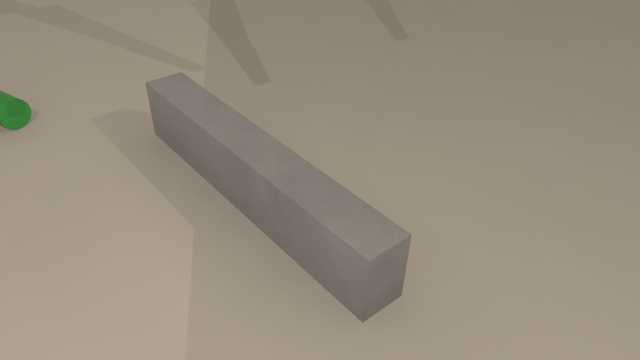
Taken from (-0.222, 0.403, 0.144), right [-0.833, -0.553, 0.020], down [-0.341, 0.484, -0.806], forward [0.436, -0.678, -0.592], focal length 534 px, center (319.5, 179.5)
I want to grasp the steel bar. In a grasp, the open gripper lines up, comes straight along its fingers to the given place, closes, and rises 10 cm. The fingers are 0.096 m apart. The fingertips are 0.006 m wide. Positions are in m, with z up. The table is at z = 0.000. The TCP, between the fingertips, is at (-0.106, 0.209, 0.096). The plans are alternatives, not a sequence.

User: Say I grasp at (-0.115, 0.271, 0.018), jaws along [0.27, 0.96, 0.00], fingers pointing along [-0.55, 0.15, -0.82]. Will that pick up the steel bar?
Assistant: Yes.

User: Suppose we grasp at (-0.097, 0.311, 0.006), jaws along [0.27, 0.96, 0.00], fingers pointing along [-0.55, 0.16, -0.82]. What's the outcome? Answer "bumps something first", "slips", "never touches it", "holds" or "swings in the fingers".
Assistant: bumps something first

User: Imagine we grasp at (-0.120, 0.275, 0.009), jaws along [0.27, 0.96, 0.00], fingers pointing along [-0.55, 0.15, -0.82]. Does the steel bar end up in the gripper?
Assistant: Yes

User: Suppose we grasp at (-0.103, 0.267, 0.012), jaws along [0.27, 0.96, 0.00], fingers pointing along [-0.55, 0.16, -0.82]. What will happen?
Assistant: It's held firmly, and lifts cleanly.

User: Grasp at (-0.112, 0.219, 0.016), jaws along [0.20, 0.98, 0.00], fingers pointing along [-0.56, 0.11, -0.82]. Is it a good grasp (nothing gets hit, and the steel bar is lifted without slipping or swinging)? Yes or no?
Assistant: No

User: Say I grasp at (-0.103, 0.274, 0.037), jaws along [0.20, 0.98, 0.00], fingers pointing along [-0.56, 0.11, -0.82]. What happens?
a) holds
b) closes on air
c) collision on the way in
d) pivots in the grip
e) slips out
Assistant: b

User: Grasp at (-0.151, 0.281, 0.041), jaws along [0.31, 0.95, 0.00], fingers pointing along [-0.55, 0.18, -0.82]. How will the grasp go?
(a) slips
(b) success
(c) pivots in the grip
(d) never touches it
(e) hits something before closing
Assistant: d

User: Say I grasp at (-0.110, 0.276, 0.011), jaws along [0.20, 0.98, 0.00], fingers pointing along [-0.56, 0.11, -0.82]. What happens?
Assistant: It's held firmly, and lifts cleanly.

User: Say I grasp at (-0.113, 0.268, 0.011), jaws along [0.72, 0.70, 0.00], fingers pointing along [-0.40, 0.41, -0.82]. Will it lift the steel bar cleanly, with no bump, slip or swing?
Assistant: No

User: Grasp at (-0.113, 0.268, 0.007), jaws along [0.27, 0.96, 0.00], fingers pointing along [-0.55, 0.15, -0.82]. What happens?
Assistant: It's held firmly, and lifts cleanly.

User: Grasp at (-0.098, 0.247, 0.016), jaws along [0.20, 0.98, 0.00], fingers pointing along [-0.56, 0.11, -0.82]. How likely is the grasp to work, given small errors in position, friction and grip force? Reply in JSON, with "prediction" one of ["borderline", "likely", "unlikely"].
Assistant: {"prediction": "borderline"}
